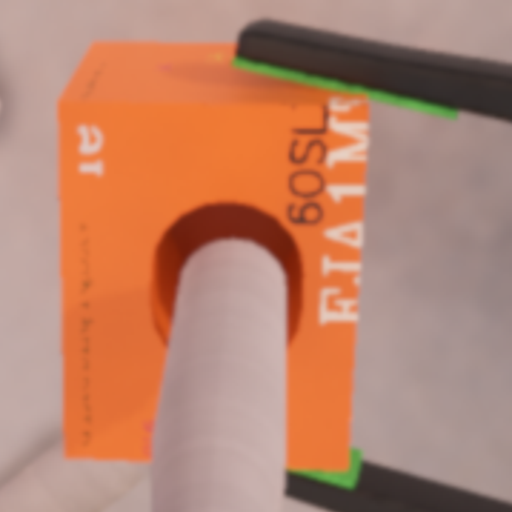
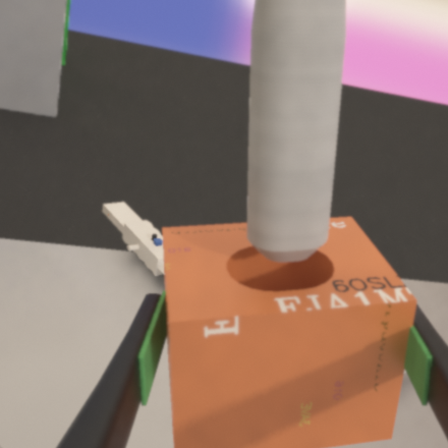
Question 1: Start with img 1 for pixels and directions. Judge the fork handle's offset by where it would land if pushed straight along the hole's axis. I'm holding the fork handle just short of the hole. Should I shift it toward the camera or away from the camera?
I should shift it away from the camera.

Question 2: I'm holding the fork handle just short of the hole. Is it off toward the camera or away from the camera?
It's off toward the camera.

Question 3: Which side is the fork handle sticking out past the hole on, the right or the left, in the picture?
right

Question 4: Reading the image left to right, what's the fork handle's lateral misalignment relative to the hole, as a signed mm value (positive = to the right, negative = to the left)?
+1 mm

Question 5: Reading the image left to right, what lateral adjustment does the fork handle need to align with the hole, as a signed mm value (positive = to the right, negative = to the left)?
-1 mm
